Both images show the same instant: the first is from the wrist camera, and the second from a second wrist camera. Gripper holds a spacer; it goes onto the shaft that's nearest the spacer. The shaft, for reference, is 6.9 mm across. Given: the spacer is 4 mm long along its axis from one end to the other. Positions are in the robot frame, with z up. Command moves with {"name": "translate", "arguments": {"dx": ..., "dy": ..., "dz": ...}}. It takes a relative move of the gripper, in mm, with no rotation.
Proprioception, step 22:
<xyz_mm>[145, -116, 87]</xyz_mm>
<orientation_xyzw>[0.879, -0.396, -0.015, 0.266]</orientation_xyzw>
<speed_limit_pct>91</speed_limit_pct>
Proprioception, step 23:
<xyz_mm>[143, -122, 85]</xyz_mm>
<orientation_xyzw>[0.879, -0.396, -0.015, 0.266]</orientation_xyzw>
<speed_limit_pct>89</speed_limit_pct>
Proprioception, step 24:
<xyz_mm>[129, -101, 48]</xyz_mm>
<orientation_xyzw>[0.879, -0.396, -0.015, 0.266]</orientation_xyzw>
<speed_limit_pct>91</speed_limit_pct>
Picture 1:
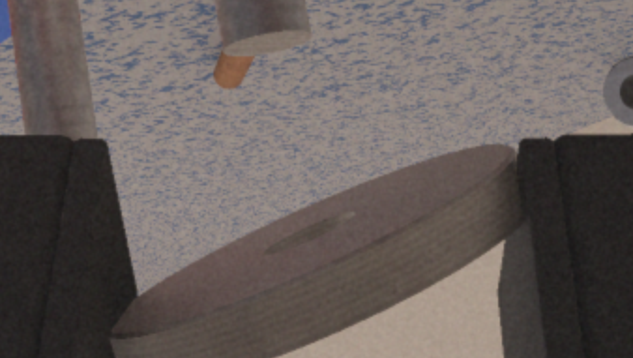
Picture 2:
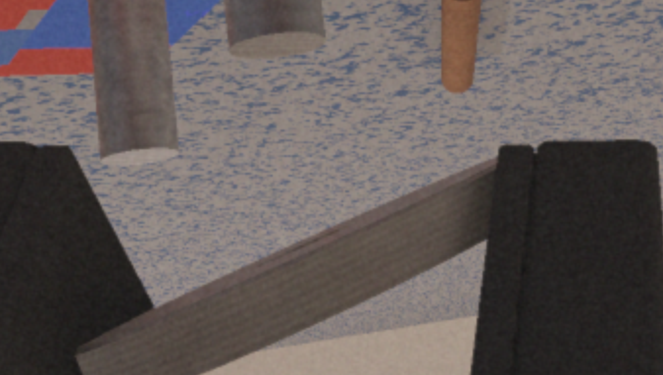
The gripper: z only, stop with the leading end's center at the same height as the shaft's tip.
{"name": "translate", "arguments": {"dx": 0, "dy": 0, "dz": -15}}

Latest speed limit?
91%

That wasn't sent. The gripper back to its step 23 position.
{"name": "translate", "arguments": {"dx": 14, "dy": -21, "dz": 37}}
